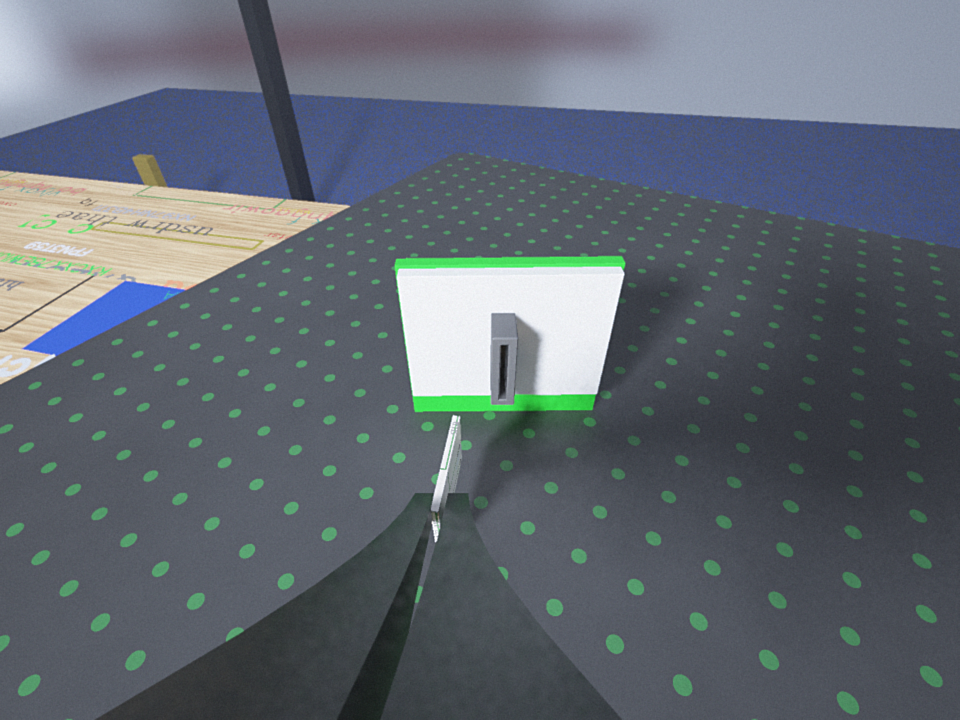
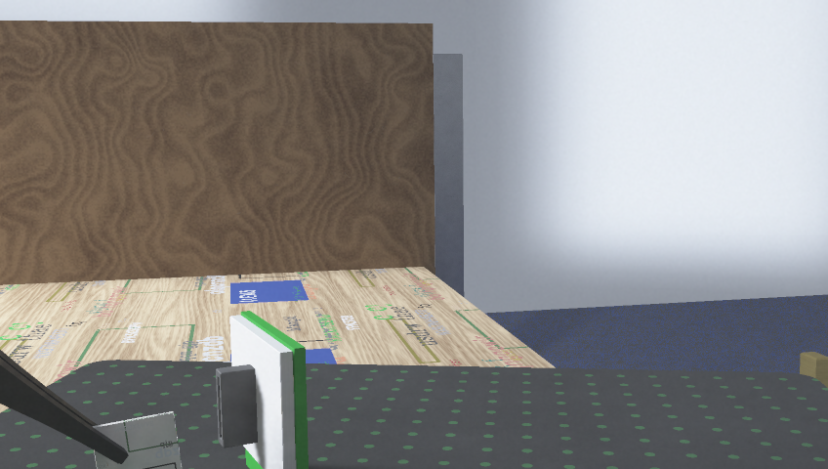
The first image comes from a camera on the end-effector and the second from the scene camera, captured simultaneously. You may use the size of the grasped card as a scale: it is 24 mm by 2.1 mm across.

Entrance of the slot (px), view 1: (503, 374)
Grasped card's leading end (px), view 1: (457, 437)
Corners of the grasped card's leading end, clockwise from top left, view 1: (453, 415), (459, 416), (462, 457), (456, 456)
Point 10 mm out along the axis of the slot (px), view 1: (505, 395)
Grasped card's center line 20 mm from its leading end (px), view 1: (445, 492)
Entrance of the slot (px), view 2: (219, 408)
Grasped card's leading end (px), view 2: (177, 440)
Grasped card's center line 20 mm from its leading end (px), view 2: (126, 450)
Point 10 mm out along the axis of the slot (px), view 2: (193, 412)
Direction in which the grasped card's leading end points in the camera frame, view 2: [0.96, -0.14, 0.26]
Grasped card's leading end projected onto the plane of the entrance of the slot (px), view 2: (211, 434)
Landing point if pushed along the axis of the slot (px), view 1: (458, 407)
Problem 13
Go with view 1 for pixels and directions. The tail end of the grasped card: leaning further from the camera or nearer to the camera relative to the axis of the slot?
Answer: Further
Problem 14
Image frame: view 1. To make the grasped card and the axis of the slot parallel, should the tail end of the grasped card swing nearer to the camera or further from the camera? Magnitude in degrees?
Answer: 5 degrees nearer
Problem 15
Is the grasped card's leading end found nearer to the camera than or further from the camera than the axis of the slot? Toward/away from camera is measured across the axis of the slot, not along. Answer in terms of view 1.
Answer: Further
